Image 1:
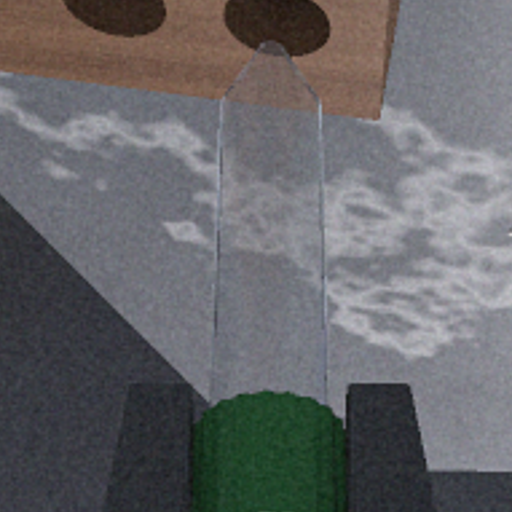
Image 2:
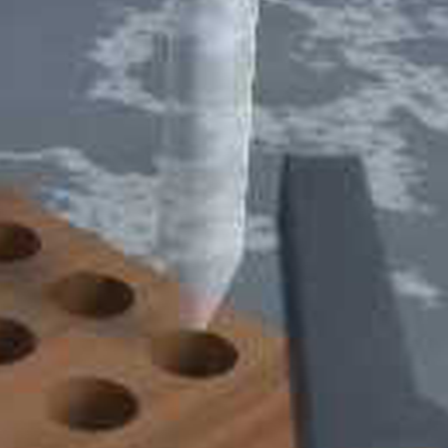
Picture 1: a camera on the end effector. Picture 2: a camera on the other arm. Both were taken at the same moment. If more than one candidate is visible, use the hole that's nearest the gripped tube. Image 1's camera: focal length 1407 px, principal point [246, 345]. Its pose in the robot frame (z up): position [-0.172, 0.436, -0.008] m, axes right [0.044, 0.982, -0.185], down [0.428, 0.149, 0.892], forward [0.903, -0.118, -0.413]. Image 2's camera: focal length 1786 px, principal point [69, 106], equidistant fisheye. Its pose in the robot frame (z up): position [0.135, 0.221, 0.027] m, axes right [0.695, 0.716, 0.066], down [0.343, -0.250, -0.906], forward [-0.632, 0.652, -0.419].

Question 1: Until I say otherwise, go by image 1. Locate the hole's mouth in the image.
[276, 22]
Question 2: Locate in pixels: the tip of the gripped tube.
[270, 50]
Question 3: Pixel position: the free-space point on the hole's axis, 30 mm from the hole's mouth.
[235, 210]
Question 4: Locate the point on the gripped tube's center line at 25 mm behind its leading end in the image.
[270, 184]
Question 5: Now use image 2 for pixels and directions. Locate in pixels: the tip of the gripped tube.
[194, 328]
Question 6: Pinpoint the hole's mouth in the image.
[191, 352]
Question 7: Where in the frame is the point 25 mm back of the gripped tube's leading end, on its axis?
[204, 174]
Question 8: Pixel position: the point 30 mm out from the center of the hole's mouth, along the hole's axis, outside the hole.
[211, 187]
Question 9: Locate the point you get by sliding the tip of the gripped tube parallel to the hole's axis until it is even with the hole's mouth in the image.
[191, 352]
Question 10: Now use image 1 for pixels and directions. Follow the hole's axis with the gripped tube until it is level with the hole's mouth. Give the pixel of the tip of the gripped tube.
[276, 22]
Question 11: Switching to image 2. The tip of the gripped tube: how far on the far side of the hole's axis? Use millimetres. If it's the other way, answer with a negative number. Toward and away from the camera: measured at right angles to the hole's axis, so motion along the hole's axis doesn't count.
0.0
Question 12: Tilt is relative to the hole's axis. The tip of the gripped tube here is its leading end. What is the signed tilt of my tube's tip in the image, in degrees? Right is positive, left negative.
2.9°
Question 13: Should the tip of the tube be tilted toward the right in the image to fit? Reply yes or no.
no
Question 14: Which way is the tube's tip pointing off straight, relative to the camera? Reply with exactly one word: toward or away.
toward
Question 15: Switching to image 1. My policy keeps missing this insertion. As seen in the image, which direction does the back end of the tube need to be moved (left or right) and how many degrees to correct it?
Left, 8.2 degrees
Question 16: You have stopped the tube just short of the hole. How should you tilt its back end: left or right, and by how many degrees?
Left, 8.2°
